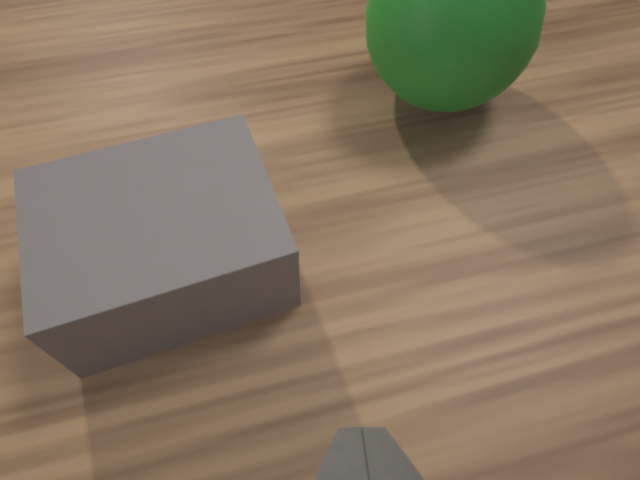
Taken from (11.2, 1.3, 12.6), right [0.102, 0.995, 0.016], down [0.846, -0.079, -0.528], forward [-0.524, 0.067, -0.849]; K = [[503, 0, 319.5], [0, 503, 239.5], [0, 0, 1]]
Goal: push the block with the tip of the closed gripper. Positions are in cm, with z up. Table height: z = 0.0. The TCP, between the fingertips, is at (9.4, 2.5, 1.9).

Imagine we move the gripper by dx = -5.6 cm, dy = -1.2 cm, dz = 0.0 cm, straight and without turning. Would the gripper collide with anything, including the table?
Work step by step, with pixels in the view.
Path of the gripper's tip: (360, 440) to (283, 214)
Height above the table: 1.9 cm to 1.9 cm
After 3.7 cm, a finger hits the block at (287, 269).
Answer: Yes.
